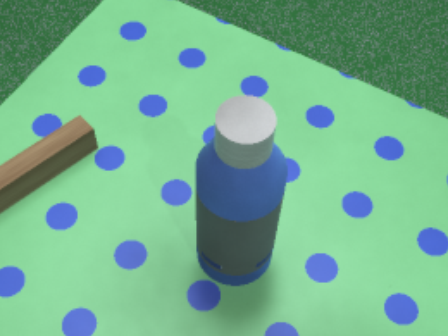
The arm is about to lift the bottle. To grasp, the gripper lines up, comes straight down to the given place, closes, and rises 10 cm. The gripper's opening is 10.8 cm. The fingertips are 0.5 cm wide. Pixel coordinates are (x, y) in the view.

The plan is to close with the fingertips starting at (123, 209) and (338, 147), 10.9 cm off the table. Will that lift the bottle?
No.
